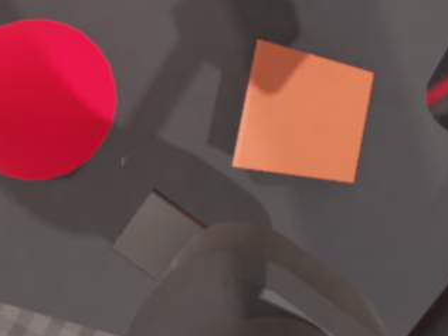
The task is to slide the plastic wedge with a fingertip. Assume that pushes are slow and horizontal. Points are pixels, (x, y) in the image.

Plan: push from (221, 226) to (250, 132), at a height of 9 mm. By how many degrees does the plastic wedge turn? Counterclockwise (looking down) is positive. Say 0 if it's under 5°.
-23

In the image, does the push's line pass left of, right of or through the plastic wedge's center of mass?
Left of it

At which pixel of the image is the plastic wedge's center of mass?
(290, 112)

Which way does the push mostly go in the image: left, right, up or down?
up
